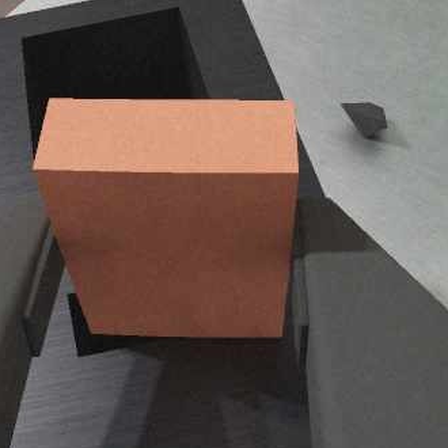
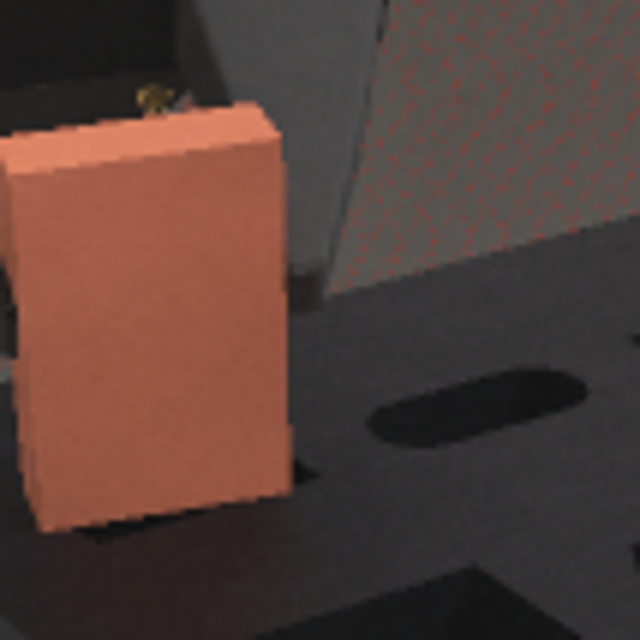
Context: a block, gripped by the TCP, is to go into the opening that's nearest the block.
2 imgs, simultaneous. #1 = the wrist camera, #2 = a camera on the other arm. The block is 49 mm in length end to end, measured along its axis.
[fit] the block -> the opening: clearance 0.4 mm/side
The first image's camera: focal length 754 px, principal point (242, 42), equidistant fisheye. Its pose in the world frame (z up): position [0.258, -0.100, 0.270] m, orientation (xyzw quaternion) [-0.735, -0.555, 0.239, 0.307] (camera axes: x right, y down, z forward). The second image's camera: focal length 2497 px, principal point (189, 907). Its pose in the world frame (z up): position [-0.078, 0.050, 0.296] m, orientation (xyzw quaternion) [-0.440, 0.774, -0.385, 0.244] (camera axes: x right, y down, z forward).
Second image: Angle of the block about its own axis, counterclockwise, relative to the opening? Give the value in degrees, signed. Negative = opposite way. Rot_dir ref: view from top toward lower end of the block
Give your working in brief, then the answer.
Across its lower end, its midline runs from (32, 510) to (277, 471)
Matched to the opening, that would run from (44, 526) to (264, 457)
So it's rolled about 16° clockwise
So: -16
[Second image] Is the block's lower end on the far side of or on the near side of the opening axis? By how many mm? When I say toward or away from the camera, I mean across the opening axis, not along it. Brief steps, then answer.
The second image: lower end at (156, 491), opening at (187, 491)
The first image: lower end at (187, 306), opening at (164, 305)
Let g be the gap along the axis, d the offset away from the second image's camera, and s the offset to the right in the second image
s ≈ -4.2 mm
In the second image it looks 0.2 mm out along the axis: 0.9 g + 0.44 d = 0.2
In the first image it looks -1.0 mm out along the axis: 0.44 g - 0.8 d + 0.41 s = -1.0
Solving: g = 0.5 mm, d = -0.6 mm
So: near side, 0.6 mm
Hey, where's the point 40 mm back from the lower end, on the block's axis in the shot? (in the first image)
(171, 177)
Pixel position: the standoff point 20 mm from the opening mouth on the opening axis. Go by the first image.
(152, 252)
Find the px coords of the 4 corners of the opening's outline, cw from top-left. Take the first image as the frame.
(67, 294), (246, 254), (266, 314), (78, 357)
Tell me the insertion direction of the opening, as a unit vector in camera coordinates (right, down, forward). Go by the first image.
[0.01, 0.72, 0.70]
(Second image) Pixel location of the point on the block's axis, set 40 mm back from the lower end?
(139, 210)
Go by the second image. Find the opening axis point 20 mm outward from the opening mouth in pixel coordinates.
(181, 354)
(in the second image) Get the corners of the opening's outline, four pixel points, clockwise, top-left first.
(50, 505), (271, 442), (322, 477), (96, 544)
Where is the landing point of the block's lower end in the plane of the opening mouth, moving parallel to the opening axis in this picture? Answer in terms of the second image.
(156, 494)
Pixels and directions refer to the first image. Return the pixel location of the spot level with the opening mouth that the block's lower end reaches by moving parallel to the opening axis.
(187, 307)
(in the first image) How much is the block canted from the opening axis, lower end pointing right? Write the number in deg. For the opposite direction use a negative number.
-1
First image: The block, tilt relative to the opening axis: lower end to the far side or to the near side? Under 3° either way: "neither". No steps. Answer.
neither
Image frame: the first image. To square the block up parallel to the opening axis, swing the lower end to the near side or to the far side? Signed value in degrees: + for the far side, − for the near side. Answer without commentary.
1
